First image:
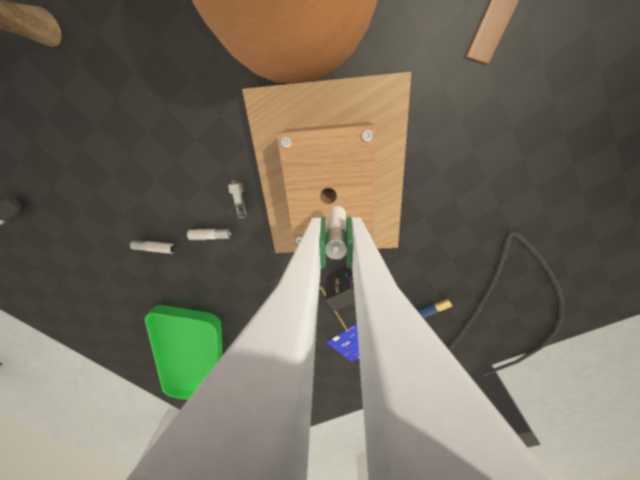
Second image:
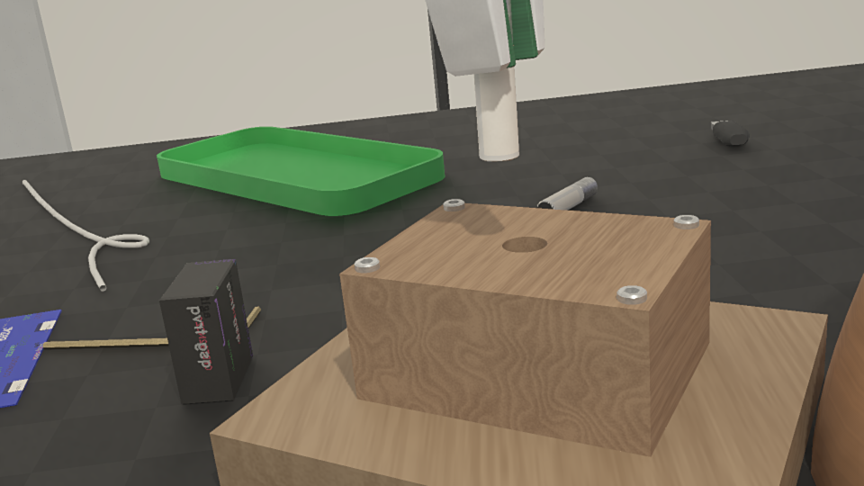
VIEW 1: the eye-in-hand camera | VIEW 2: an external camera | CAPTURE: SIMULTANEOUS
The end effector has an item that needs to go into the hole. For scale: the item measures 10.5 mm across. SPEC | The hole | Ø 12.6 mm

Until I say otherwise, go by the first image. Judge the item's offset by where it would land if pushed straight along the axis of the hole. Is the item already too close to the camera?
No
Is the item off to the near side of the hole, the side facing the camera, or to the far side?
far
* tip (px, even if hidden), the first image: (337, 213)
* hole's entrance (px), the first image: (328, 196)
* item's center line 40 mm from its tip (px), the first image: (335, 245)
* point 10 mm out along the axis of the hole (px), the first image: (328, 200)
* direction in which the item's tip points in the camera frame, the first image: [0.07, -0.47, 0.88]
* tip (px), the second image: (499, 157)
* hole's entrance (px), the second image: (524, 244)
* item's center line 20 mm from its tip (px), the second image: (494, 81)
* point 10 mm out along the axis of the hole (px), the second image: (522, 210)
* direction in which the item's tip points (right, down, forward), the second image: [0.08, 0.94, 0.32]
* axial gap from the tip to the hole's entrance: 27 mm
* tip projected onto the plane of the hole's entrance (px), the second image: (506, 251)
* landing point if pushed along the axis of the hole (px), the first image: (336, 199)
